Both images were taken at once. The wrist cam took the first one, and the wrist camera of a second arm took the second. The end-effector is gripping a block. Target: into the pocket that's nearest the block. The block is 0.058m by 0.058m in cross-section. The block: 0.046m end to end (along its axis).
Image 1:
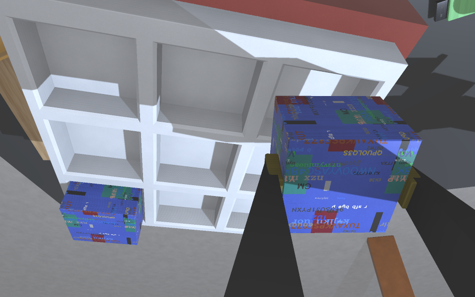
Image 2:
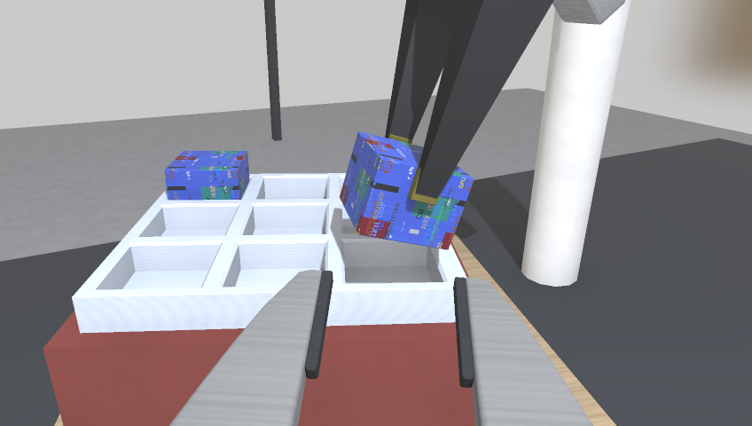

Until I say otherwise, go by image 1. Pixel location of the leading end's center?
[319, 140]
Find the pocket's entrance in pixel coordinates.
[314, 112]
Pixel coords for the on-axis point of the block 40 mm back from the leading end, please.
[338, 183]
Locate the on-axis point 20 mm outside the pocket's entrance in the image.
[320, 135]
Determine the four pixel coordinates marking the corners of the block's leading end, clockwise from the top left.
[275, 95], [379, 95], [355, 177], [267, 178]
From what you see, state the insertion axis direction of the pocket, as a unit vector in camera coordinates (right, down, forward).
[0.00, -0.76, 0.66]
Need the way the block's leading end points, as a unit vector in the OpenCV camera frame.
[-0.03, -0.55, 0.83]
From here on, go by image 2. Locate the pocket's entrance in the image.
[390, 258]
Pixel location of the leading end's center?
[390, 222]
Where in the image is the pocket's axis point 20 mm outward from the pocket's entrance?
[391, 230]
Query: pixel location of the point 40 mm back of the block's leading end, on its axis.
[410, 163]
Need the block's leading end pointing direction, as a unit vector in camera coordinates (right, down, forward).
[-0.28, 0.91, 0.32]
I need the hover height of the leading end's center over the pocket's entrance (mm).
24.6 mm
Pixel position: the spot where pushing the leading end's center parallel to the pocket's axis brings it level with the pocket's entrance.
[389, 257]
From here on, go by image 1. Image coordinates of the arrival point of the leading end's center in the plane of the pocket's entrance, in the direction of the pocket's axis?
[312, 112]
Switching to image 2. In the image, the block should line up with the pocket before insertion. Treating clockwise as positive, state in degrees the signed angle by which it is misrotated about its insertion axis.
-10.0°
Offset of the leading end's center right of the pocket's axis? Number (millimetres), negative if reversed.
-0.3
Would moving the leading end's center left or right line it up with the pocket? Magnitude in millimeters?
right, 0.3 mm
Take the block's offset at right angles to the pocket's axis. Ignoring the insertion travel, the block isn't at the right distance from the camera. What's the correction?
Bring it closer to the camera.
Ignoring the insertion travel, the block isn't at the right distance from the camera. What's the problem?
It's too far from the camera.
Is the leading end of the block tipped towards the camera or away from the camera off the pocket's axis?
towards
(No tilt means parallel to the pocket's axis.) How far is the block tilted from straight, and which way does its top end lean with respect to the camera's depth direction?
3.4 degrees, top end away from the camera
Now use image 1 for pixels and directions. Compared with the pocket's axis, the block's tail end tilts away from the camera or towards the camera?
towards
